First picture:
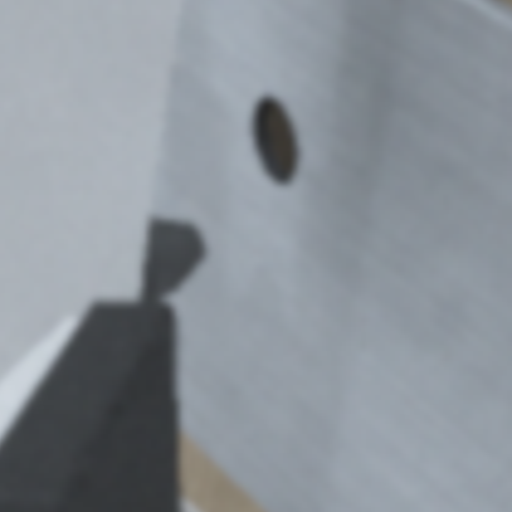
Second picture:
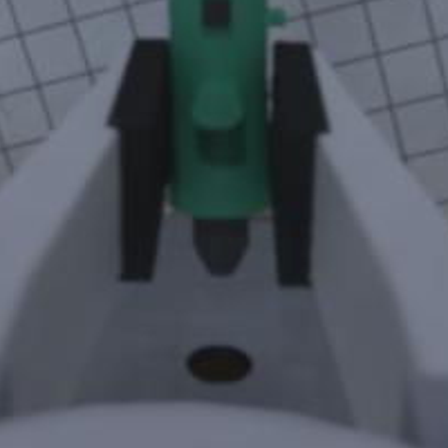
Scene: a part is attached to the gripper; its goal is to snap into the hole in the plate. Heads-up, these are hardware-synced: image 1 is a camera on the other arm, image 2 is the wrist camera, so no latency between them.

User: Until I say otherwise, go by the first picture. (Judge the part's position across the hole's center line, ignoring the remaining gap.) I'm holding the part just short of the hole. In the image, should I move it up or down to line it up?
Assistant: up
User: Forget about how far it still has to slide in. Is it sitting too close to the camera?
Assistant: No
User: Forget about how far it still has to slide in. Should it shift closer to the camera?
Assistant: Yes
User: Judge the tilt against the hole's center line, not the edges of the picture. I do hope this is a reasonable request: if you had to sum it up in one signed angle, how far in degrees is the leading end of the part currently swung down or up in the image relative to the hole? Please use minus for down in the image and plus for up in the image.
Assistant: +6°
